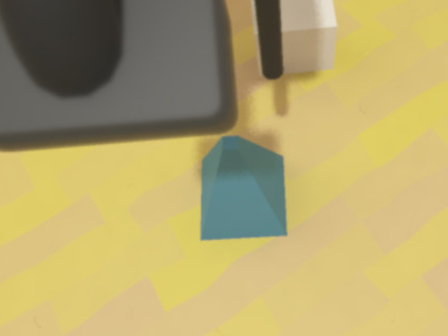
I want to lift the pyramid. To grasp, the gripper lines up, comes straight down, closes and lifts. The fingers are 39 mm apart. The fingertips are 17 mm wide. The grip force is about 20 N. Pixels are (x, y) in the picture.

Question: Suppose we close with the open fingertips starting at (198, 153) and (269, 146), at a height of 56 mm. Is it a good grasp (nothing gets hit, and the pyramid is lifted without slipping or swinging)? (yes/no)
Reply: yes
